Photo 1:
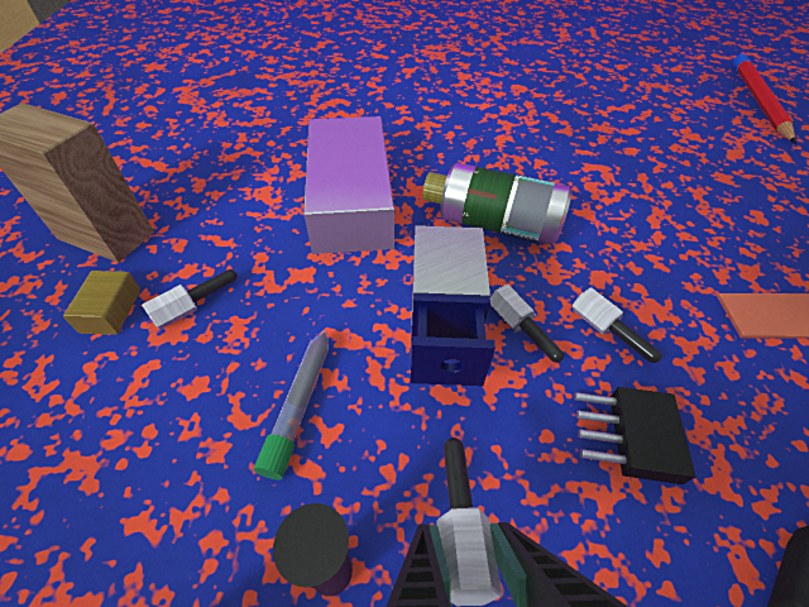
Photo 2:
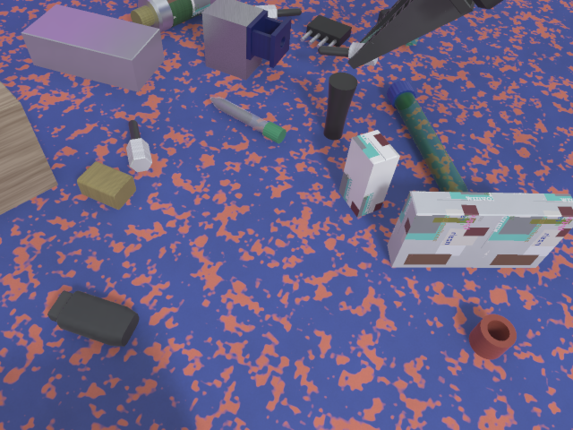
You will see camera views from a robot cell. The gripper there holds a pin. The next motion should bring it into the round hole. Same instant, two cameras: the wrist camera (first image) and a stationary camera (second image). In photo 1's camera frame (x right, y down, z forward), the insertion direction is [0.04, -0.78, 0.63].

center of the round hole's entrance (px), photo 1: [451, 366]
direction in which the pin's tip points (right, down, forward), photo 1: [-0.03, -0.64, 0.77]
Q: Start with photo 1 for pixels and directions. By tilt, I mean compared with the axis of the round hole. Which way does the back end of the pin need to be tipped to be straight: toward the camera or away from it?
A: The back end needs to be tipped away from the camera.
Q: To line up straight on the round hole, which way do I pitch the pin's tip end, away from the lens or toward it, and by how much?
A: Toward the lens, 11.0°
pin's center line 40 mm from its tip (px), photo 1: [471, 585]
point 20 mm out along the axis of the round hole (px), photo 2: [307, 50]
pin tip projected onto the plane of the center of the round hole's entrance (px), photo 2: [282, 38]
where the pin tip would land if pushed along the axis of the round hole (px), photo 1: [450, 360]
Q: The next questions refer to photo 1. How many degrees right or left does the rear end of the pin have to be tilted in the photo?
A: 4.8° left.
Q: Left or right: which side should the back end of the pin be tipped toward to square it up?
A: Left
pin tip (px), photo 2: [318, 49]
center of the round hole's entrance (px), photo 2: [282, 42]
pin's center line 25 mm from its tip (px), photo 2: [351, 52]
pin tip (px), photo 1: [452, 439]
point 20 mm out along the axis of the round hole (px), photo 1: [453, 419]
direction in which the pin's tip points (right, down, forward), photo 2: [-0.92, -0.20, 0.33]
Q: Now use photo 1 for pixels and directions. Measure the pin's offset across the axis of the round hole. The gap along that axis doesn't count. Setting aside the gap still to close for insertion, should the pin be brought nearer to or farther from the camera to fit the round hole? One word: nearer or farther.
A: farther
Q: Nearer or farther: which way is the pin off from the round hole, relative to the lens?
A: Nearer
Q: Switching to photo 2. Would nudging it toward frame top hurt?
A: Yes
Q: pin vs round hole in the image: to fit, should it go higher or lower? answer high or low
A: low
